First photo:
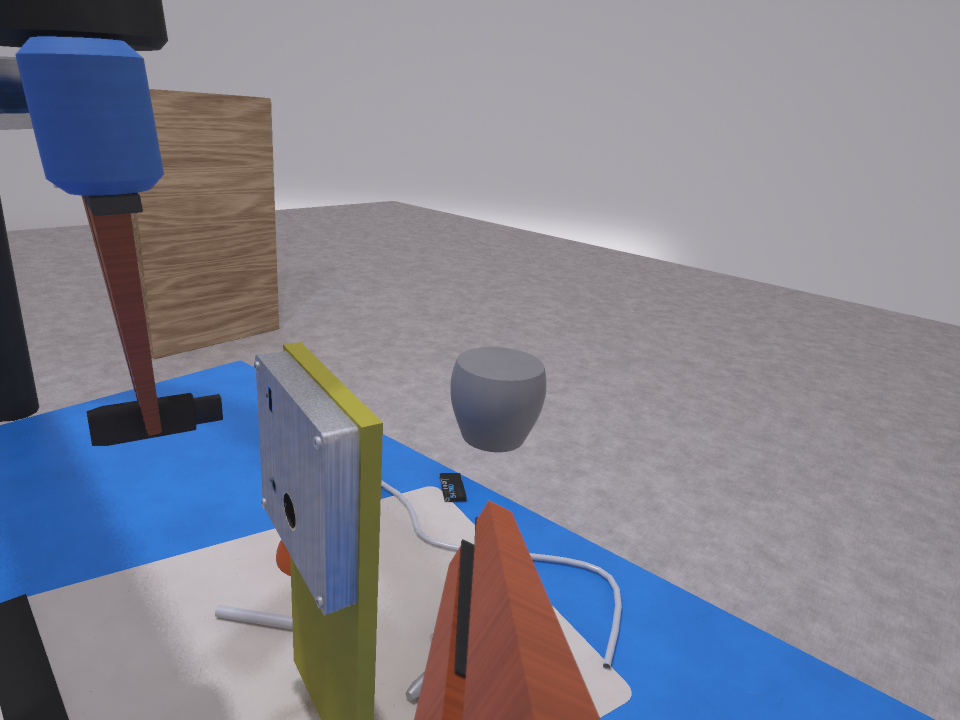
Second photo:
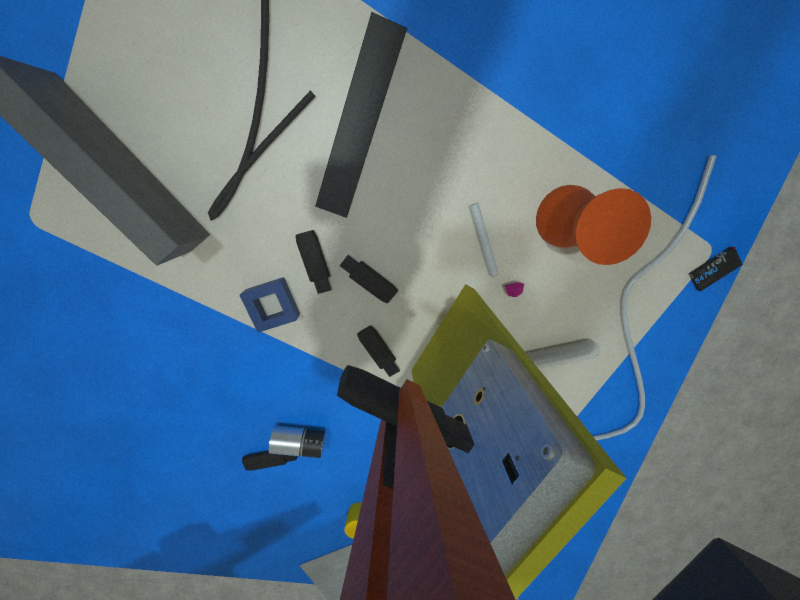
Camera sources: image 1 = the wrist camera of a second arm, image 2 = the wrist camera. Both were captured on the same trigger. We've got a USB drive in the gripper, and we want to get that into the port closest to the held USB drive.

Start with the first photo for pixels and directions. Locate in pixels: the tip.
(221, 406)

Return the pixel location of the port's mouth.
(270, 399)

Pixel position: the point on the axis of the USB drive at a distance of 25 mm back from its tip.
(163, 416)

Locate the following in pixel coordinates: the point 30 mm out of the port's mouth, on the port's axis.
(205, 411)

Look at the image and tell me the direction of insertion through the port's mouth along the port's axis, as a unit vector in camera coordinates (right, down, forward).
[0.83, -0.14, 0.54]

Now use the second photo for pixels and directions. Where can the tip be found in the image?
(467, 438)

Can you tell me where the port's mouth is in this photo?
(510, 467)

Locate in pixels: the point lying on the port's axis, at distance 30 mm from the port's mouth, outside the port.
(446, 440)

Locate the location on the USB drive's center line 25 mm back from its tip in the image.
(412, 412)

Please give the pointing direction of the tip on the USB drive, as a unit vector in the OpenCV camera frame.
[0.86, 0.47, 0.20]

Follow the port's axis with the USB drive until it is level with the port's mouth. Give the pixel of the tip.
(514, 459)

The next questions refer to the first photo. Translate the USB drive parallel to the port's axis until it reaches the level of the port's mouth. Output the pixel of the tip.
(268, 398)

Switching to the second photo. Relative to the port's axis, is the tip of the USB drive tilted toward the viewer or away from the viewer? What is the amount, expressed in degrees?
Away, 1°

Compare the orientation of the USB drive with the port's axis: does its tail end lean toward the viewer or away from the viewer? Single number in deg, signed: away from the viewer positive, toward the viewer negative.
-1

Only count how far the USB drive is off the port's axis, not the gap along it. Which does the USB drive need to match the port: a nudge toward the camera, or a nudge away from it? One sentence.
It needs a nudge away from the camera.

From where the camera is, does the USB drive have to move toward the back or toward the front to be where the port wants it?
back

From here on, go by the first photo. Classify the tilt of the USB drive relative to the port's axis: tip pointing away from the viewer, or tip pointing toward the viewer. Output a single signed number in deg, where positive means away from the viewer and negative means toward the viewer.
-1
